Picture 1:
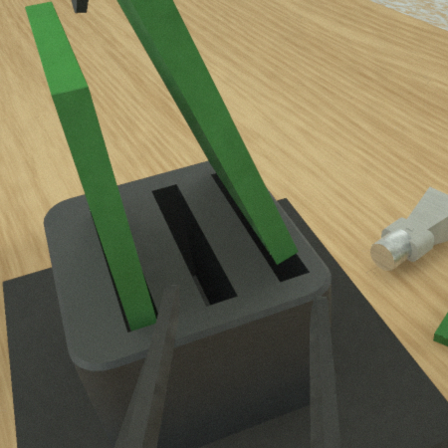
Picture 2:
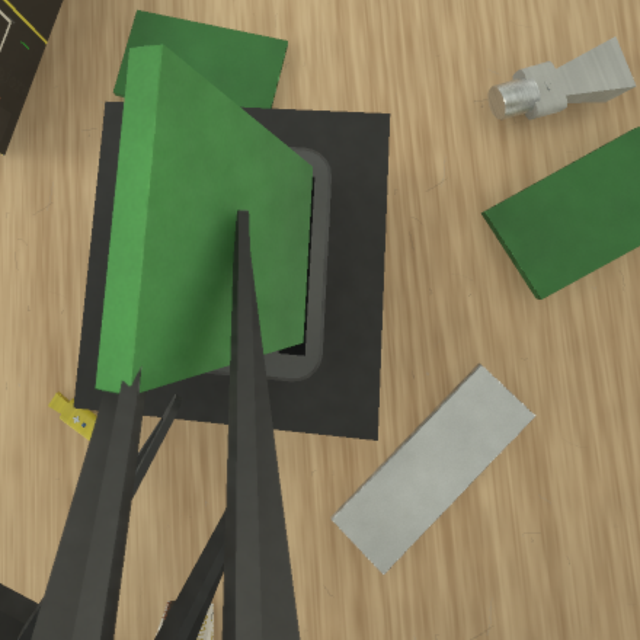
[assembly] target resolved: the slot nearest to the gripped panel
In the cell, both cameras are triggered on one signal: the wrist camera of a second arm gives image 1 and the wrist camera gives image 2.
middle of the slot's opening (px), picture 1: (254, 217)
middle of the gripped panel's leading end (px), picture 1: (249, 203)
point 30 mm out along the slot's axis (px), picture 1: (244, 124)
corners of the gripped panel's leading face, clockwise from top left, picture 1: (211, 165), (228, 155), (298, 252), (277, 265)
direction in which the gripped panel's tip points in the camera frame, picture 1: [0.37, 0.60, 0.71]
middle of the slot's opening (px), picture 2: (297, 263)
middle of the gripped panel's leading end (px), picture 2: (298, 252)
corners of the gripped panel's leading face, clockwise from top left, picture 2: (293, 167), (313, 166), (303, 342), (283, 340)
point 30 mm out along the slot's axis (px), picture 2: (301, 261)
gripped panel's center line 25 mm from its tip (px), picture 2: (274, 246)
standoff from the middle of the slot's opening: 2.8 mm
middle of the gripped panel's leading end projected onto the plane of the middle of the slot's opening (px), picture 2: (298, 252)
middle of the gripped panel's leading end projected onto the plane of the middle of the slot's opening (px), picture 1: (250, 211)

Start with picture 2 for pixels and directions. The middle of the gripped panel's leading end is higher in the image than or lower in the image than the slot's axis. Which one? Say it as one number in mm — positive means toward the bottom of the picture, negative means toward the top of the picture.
-3.6

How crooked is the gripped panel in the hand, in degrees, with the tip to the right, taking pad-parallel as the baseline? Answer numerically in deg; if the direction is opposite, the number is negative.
26

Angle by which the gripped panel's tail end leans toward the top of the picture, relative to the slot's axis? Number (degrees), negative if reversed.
1

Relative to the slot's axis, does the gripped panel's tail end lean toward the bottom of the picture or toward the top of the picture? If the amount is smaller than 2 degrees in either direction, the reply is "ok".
ok

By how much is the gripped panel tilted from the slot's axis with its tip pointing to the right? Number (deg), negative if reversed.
18

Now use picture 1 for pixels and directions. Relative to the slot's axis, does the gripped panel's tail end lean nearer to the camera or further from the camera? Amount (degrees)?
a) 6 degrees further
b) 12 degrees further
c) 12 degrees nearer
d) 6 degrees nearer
d
